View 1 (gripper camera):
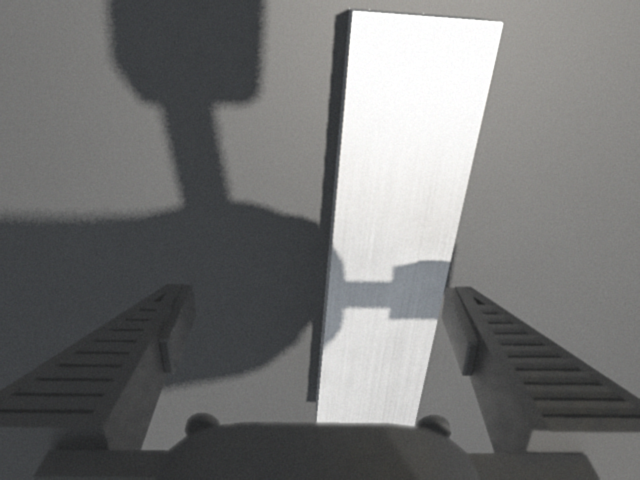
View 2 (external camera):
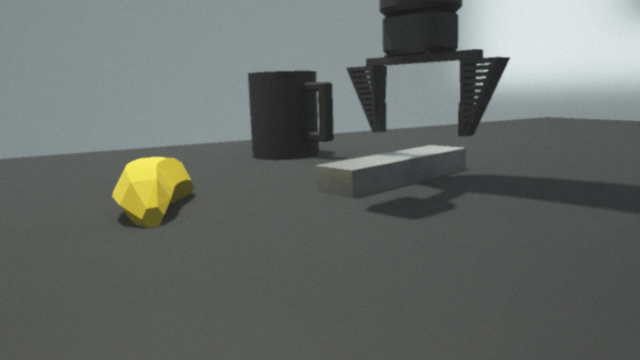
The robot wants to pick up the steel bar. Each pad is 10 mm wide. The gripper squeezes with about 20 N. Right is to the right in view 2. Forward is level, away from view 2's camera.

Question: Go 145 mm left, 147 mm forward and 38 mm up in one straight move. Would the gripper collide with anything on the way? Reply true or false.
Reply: false
